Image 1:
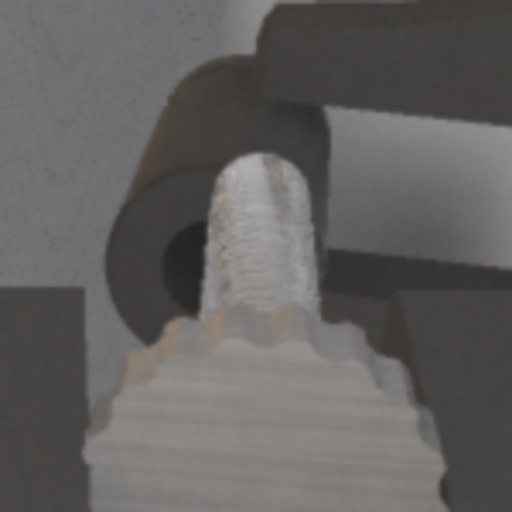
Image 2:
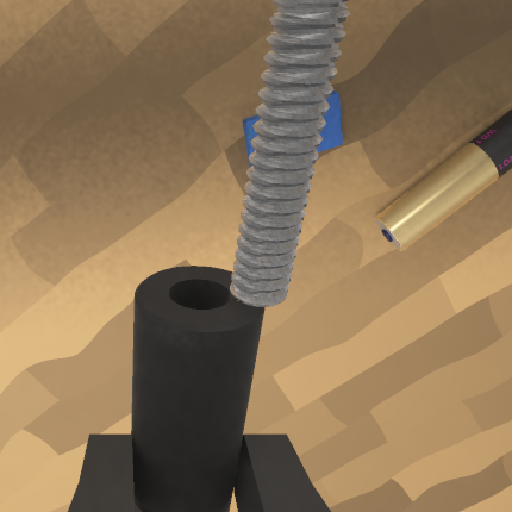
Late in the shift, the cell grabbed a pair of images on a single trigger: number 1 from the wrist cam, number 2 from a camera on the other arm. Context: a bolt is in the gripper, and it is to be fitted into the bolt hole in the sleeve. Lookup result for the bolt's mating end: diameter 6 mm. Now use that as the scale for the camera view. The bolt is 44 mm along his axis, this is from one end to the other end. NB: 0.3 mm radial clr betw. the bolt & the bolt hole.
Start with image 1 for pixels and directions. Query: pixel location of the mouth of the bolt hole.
(213, 270)

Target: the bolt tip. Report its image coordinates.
(260, 197)

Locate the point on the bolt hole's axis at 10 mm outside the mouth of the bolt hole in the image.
(200, 324)

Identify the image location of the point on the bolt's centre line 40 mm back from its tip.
(260, 472)

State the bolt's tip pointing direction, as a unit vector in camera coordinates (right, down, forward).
[0.13, -0.29, 0.95]

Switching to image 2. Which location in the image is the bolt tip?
(257, 293)

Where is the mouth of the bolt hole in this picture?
(199, 293)

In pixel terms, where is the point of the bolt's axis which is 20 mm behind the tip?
(297, 78)

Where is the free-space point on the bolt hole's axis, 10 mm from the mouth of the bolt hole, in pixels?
(208, 201)

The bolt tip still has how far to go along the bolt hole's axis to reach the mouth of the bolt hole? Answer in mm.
1.4 mm

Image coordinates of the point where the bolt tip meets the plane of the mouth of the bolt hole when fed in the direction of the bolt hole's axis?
(255, 305)

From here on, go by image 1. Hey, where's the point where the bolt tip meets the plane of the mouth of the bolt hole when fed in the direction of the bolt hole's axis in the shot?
(261, 190)

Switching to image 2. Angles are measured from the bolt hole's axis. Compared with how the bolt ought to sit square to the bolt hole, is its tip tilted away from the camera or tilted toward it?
Away from the camera

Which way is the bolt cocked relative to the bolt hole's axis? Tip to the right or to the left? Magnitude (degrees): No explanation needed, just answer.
left, 1 deg

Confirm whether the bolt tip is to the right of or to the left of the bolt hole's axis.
right

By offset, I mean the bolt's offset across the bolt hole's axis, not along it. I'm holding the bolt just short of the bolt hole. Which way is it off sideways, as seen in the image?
Right.

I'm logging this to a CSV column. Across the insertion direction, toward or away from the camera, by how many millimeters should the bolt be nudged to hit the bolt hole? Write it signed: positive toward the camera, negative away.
-1.3

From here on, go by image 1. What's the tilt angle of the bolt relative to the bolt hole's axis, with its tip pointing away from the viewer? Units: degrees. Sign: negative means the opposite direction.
1
